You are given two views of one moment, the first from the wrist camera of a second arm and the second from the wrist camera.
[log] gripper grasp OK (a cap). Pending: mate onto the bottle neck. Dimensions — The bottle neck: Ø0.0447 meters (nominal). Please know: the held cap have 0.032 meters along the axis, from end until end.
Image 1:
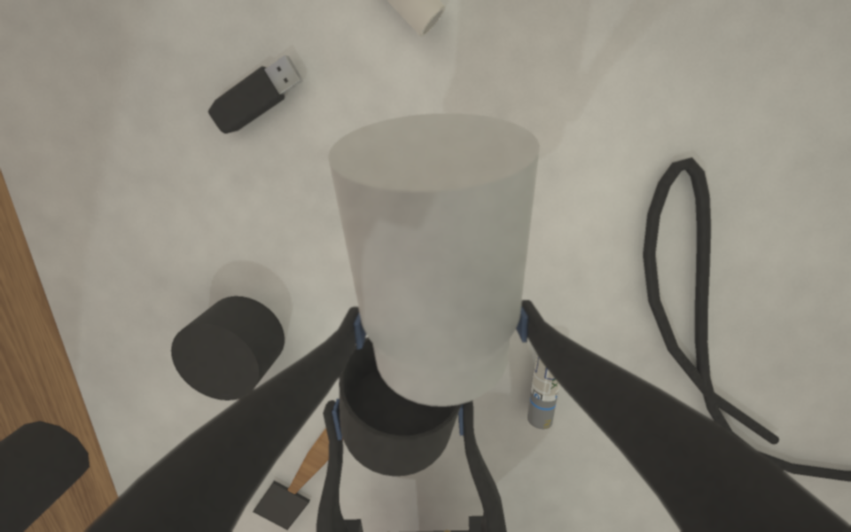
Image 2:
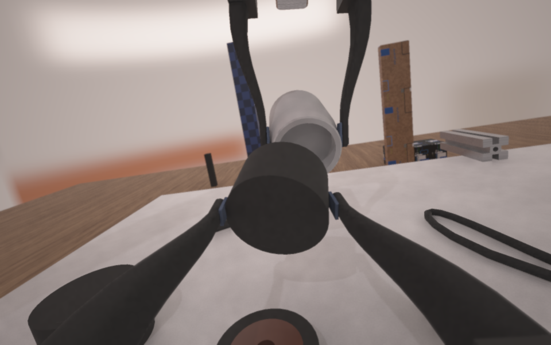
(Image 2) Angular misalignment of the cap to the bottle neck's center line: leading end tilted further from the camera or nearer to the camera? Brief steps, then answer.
Leading end at (284, 180)
30 mm back along its center line: (276, 216)
If it were straight, that would be at (287, 212)
The difference has a component of 3.2 px further from the camera
At about 1.73 px/mm, that's 3.2 / 1.73 = 1.8 mm
Its rear end leans asin(1.8 / 30) = 3° that way, so its leading end points nearer to the camera
=> Nearer

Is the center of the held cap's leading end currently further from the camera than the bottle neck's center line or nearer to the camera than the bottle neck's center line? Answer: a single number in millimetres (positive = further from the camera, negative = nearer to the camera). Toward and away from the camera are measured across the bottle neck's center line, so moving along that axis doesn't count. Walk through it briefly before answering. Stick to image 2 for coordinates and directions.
Image 2: leading end at (284, 180), bottle neck at (306, 151)
Image 1: leading end at (402, 377), bottle neck at (441, 350)
Let g be the gap along the axis, d the offset away from image 2's camera, and s the offset to the right in image 2
s ≈ -16.5 mm
In image 2 it looks 12.1 mm out along the axis: 0.41 g + 0.9 d + 0.11 s = 12.1
In image 1 it looks 10.0 mm out along the axis: 0.66 g - 0.74 d + 0.11 s = 10.0
Solving: g = 23.3 mm, d = 4.8 mm
=> 4.8

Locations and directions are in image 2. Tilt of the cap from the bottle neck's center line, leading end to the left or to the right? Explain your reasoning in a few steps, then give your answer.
Leading end at (284, 180)
30 mm back along its center line: (276, 216)
If it were straight, that would be at (287, 212)
The difference has a component of 11.6 px to the left
At about 2.12 px/mm, that's 11.6 / 2.12 = 5.5 mm
Its rear end leans asin(5.5 / 30) = 11° that way, so its leading end points to the right
=> Right

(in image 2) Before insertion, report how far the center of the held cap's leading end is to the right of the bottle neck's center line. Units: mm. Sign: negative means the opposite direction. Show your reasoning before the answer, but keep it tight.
Leading end at (284, 180), bottle neck at (306, 151)
Gap along the axis ≈ 23.3 mm
Pushed straight on, it lands at (282, 162)
Its miss has a component of 25.8 px to the left
Scale that way ≈ 1.56 px/mm
Offset = 25.8 / 1.56 = 16.5 mm
=> -16.5

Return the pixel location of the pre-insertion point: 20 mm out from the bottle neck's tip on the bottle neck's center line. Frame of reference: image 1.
(443, 386)

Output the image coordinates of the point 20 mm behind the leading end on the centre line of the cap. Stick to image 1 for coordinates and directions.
(399, 404)

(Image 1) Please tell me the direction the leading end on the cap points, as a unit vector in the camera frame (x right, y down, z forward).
[0.12, -0.74, -0.66]

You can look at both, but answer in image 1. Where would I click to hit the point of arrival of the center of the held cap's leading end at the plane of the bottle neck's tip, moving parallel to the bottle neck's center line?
(397, 336)

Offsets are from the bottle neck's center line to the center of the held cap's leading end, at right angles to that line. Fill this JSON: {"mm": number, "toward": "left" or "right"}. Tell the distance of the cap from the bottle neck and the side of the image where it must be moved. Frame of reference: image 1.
{"mm": 15.0, "toward": "right"}

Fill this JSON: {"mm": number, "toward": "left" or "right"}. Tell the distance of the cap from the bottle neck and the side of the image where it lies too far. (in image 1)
{"mm": 15.0, "toward": "left"}

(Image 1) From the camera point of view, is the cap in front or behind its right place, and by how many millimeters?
Behind, 8.4 mm

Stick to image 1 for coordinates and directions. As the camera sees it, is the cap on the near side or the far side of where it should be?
the far side
